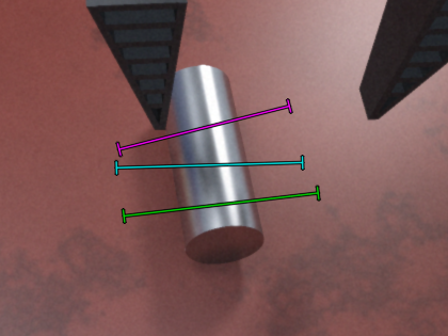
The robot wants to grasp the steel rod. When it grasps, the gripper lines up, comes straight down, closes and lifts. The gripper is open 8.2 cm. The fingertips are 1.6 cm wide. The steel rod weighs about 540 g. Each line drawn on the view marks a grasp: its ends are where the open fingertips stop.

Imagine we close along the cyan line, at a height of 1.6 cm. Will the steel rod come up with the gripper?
Yes.
